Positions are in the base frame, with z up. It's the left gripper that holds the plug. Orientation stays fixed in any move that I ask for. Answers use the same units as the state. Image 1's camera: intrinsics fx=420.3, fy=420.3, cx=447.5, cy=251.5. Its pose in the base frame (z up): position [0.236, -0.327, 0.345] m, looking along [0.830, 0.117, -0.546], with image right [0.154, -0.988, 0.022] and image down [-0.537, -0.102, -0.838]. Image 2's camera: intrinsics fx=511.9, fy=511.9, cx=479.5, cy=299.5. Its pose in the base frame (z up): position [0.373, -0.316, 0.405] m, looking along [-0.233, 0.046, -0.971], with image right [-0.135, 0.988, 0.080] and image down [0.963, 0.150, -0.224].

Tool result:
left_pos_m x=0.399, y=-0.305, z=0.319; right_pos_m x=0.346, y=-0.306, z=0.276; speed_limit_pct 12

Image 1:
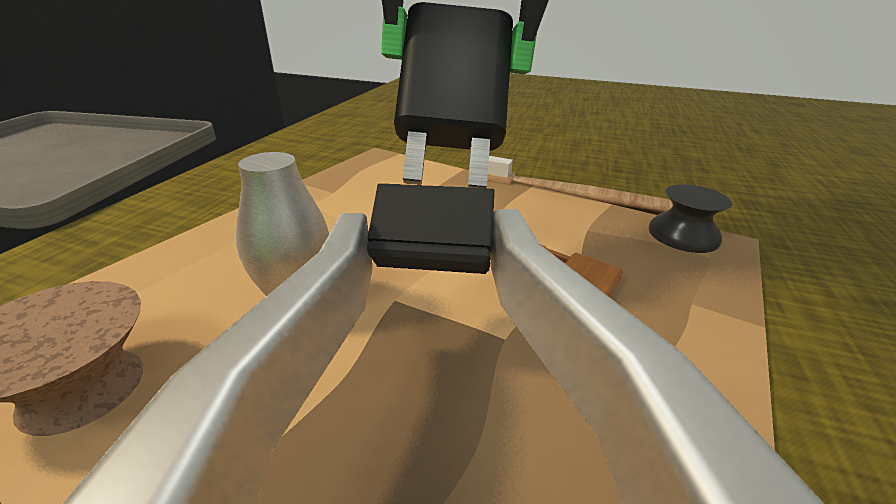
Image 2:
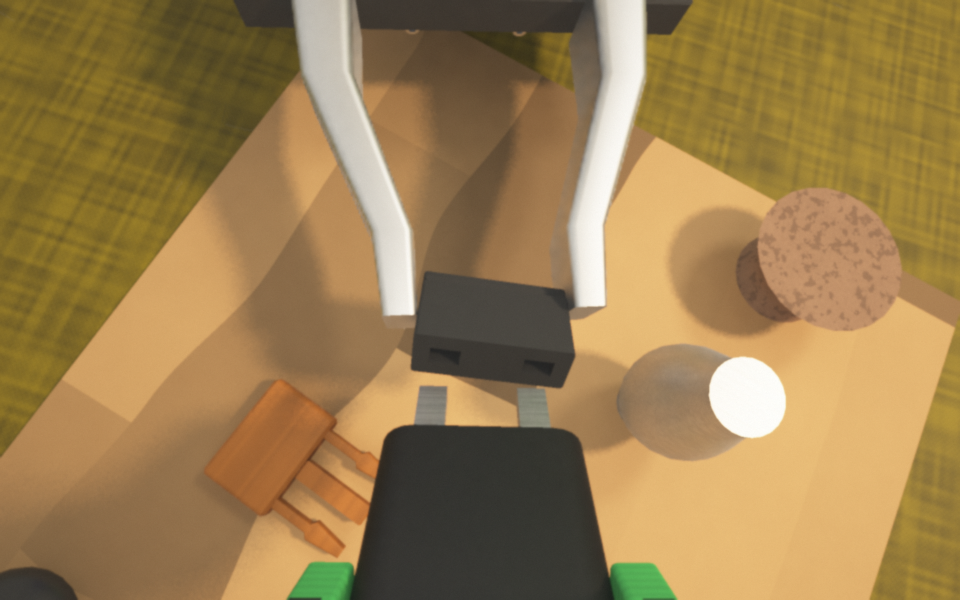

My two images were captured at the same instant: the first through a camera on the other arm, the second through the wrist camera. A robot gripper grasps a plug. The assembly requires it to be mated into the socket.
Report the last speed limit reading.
12%
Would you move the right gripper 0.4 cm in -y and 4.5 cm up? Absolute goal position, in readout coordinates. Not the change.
x=0.346, y=-0.310, z=0.321
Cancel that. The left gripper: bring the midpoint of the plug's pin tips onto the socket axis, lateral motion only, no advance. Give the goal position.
x=0.397, y=-0.303, z=0.322
